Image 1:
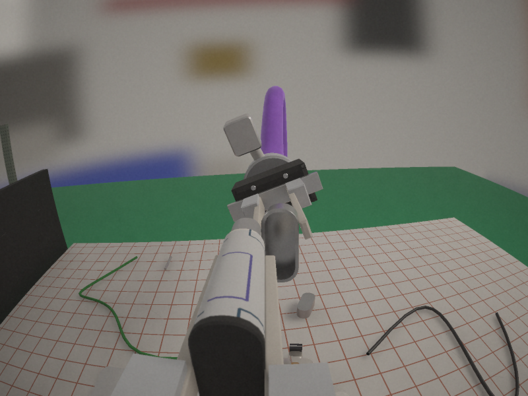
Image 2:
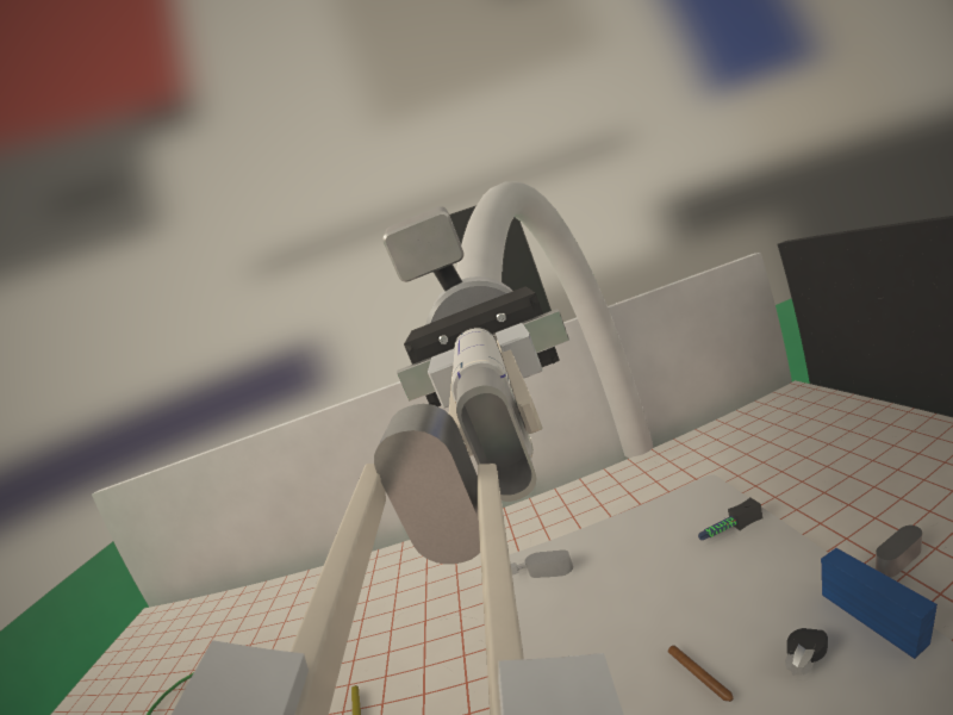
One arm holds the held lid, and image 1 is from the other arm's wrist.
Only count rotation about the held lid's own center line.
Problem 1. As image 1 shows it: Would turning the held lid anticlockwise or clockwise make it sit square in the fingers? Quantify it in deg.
19° anticlockwise
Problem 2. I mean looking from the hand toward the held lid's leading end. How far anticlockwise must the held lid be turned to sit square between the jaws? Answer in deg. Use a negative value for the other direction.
-19
